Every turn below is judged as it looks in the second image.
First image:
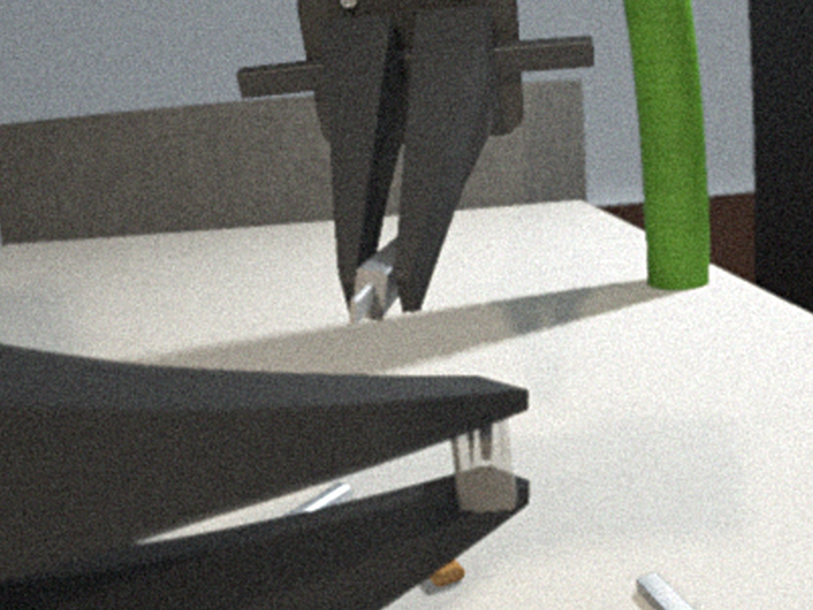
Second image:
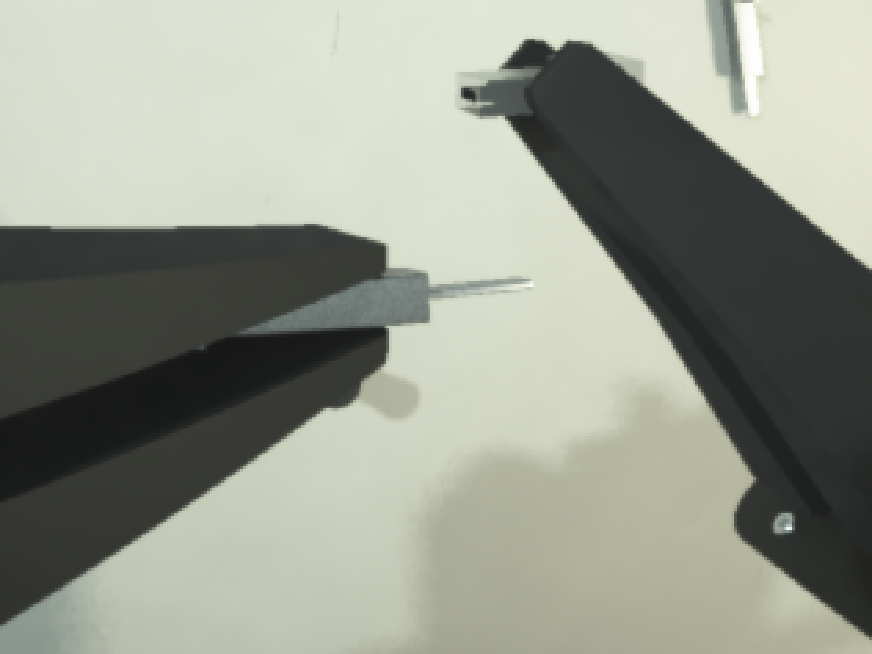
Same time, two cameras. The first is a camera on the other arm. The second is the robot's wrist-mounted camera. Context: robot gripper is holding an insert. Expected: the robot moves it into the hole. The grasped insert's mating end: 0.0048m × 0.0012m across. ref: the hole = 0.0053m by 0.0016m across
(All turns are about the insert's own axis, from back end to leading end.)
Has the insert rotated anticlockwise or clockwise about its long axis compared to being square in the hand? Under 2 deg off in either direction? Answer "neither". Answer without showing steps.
anticlockwise

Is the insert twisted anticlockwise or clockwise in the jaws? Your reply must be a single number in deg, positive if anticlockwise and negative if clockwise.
14
